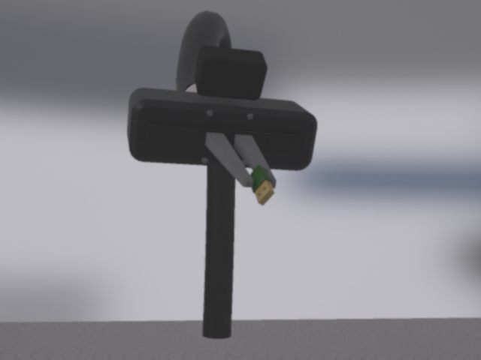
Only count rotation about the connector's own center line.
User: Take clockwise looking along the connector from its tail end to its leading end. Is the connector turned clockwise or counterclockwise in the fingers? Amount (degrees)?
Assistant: 28 deg counterclockwise
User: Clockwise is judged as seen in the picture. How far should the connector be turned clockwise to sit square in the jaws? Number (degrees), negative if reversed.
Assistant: -28
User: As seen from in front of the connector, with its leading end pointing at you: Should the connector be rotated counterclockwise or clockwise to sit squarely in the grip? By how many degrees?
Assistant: 28 deg counterclockwise
